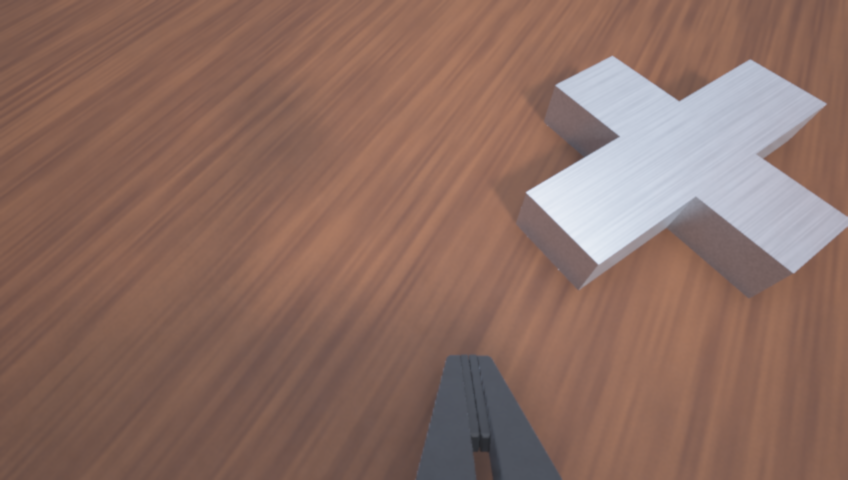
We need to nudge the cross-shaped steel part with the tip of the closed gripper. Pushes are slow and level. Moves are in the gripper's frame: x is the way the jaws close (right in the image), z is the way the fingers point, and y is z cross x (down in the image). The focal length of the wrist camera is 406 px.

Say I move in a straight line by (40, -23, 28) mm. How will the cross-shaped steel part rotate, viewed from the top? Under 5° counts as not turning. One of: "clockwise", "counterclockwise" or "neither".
neither

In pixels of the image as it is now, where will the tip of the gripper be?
(594, 241)
